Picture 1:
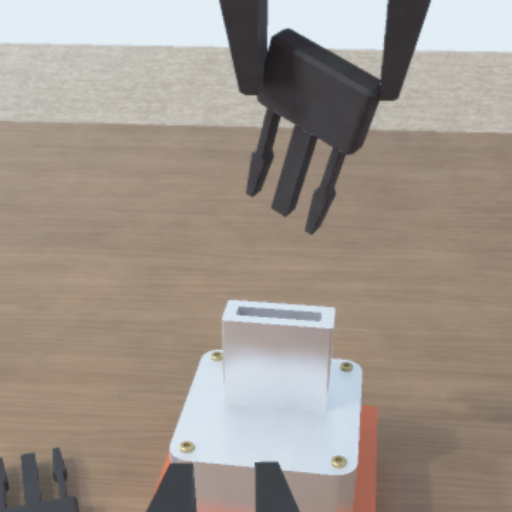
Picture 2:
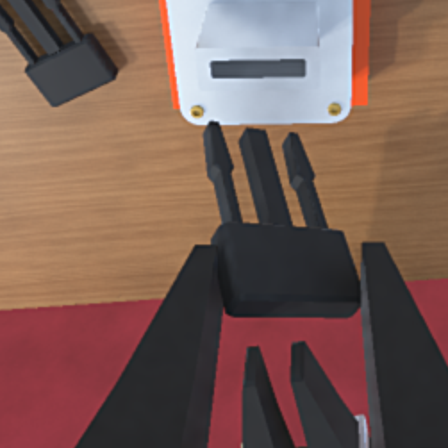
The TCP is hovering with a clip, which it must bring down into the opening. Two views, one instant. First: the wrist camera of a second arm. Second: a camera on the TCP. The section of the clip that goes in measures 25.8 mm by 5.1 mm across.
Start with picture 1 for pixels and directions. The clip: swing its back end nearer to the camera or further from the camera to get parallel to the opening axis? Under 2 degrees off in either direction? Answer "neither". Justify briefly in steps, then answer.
If it were straight, the clip would be seen about 68° from end-on
It's seen about 50° from end-on
Its back end leans 68 - 50 = 18° nearer to the camera, so its tip points further from the camera
Final answer: further

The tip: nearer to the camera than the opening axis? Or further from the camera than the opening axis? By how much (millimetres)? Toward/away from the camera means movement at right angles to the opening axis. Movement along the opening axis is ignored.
0.0 mm

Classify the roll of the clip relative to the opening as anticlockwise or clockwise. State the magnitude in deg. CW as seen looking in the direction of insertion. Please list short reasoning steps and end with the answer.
Across its tip, its midline runs from (249, 189) to (316, 230)
Matched to the opening, that would run from (243, 198) to (322, 220)
So it's rolled about 25° clockwise
Final answer: 25 degrees clockwise

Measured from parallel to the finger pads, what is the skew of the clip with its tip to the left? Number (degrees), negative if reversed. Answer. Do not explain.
+14

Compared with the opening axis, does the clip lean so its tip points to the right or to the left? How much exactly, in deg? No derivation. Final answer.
12 degrees left

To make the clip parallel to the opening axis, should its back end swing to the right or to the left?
left

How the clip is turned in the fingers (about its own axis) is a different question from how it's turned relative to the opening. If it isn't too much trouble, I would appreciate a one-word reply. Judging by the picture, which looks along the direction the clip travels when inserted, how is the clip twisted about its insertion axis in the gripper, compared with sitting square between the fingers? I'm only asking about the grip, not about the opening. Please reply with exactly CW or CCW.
CW

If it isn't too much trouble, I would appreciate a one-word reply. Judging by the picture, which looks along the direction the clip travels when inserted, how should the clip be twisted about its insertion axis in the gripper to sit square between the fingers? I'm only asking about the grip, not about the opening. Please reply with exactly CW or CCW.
CCW

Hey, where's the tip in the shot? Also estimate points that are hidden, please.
(282, 209)

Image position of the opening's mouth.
(279, 313)

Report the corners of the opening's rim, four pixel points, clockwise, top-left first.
(238, 306), (322, 312), (321, 321), (235, 315)

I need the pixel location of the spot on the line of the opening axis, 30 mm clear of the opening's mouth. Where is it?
(281, 222)

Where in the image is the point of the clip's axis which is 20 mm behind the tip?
(299, 152)

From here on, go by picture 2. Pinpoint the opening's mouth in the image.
(258, 69)

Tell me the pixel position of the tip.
(251, 134)

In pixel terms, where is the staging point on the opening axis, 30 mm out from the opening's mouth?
(252, 125)

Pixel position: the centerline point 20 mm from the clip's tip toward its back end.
(269, 200)

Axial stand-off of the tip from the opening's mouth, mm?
33.8 mm

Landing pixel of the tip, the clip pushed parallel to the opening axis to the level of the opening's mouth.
(258, 69)

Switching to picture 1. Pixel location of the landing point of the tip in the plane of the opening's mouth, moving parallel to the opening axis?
(279, 313)

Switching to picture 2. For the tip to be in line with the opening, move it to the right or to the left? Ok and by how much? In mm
0.1 mm left
